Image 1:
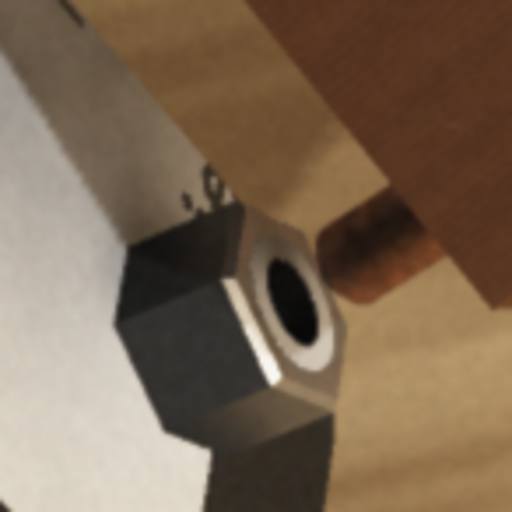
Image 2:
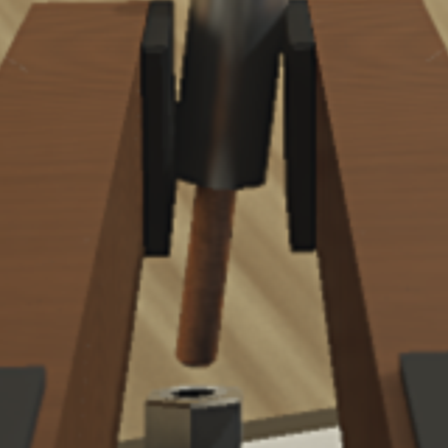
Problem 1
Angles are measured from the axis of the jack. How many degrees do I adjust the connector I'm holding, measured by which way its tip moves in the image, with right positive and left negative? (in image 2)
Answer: 7°
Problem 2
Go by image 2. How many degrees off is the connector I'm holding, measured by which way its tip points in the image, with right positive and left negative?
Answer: -7°
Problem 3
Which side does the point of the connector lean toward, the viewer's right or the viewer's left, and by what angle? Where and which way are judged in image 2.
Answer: The viewer's left, 7°
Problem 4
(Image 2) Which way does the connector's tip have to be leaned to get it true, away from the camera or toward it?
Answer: Toward
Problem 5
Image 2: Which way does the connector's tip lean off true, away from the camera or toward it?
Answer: Away
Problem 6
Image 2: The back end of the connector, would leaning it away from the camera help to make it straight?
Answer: Yes
